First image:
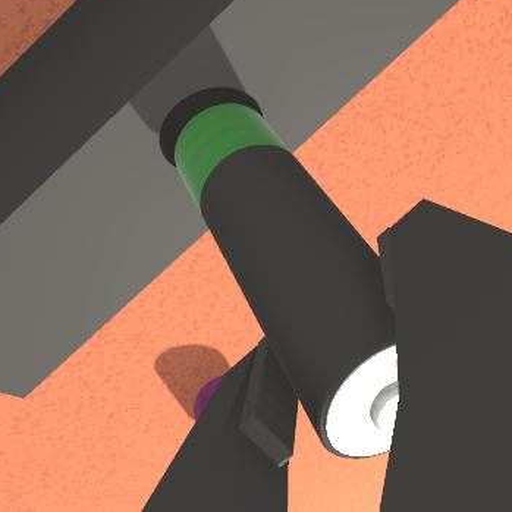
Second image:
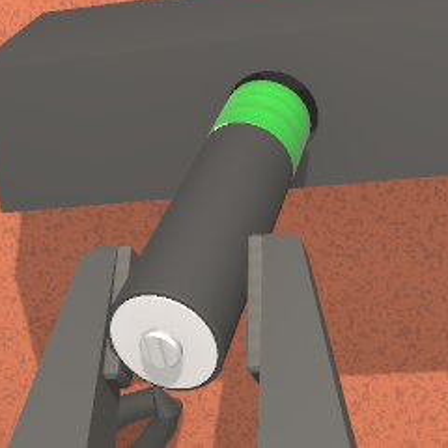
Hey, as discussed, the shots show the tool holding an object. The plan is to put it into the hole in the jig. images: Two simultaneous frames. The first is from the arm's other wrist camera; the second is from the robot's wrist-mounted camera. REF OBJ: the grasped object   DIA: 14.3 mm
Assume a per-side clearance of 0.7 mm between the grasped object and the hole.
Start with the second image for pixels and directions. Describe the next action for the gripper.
Swing the object's rear end 4° right and 9° toward the camera, pivoting on its tip. Shift the object 0.8 mm away from the camera. Then guide it straight in.
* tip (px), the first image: [222, 147]
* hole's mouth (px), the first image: [212, 132]
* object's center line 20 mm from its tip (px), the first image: [271, 220]
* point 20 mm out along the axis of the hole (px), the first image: [255, 222]
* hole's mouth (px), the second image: [271, 115]
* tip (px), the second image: [268, 118]
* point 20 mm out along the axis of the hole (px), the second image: [254, 170]
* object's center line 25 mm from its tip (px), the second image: [225, 210]
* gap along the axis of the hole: 3.2 mm
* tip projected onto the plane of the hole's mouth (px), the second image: [270, 110]
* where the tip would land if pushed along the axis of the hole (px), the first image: [216, 134]
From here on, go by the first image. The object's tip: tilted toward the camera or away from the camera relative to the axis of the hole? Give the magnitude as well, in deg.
9° away
